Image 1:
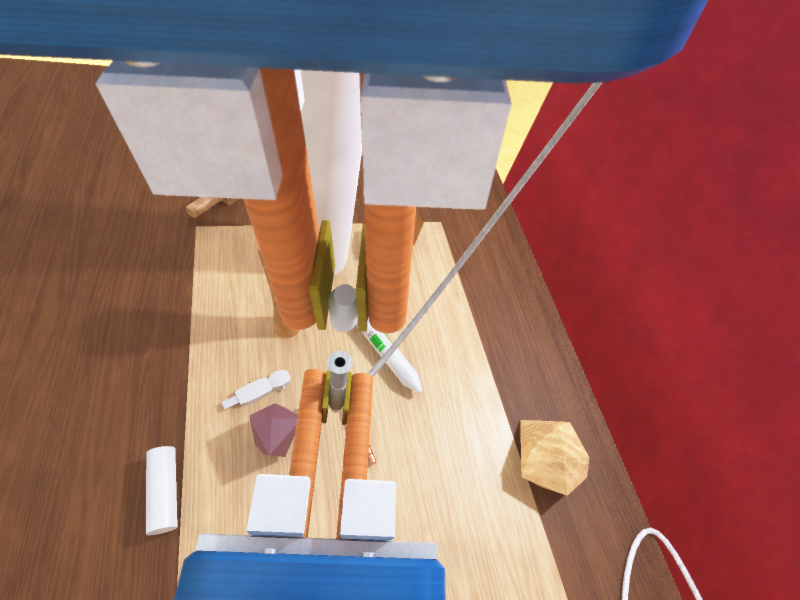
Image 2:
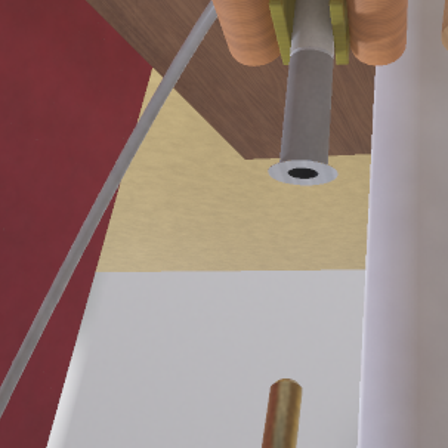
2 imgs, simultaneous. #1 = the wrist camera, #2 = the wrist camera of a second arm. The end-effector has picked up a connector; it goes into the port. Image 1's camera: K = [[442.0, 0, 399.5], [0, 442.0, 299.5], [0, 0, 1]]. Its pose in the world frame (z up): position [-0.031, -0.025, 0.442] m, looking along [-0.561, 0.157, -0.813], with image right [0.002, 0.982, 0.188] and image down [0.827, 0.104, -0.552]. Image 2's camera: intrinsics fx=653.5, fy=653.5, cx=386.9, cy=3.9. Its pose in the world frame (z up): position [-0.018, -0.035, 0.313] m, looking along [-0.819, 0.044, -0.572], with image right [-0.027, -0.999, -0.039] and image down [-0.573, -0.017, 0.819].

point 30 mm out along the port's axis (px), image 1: (343, 324)
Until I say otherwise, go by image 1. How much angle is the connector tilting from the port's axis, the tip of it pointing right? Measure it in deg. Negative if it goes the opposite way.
0.2
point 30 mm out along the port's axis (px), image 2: (284, 413)
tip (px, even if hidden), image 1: (342, 328)
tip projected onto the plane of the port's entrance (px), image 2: (303, 173)
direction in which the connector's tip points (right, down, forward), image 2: [0.00, -0.56, 0.83]
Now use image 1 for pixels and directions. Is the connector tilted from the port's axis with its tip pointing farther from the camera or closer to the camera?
farther
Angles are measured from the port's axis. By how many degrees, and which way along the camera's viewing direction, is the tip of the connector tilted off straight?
20.9° away from the camera
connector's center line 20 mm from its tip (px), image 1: (343, 317)
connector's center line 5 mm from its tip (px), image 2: (281, 428)
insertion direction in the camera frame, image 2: [0.00, -0.82, 0.57]
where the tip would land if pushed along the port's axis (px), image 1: (340, 361)
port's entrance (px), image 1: (339, 362)
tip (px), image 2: (287, 384)
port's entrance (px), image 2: (303, 173)
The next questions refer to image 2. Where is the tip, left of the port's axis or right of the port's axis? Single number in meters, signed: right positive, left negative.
0.0000
